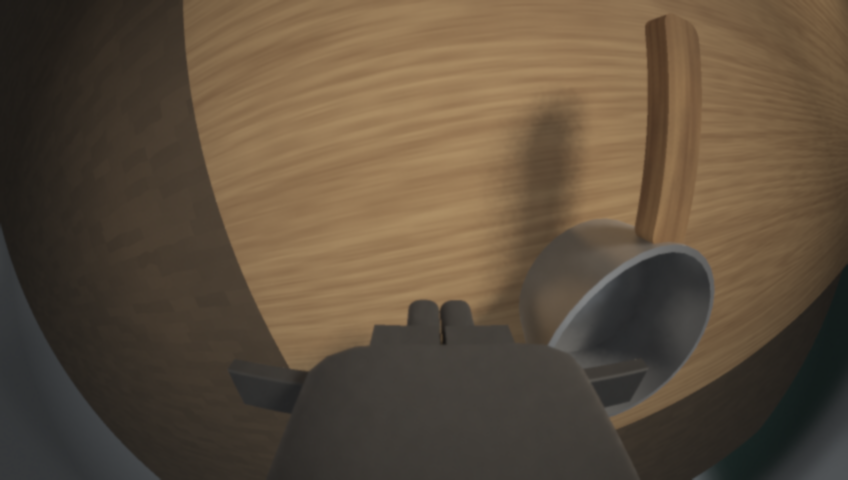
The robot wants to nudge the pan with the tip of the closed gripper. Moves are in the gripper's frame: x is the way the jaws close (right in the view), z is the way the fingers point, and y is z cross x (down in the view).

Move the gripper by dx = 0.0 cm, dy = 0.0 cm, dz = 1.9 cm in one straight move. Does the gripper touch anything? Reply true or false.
false
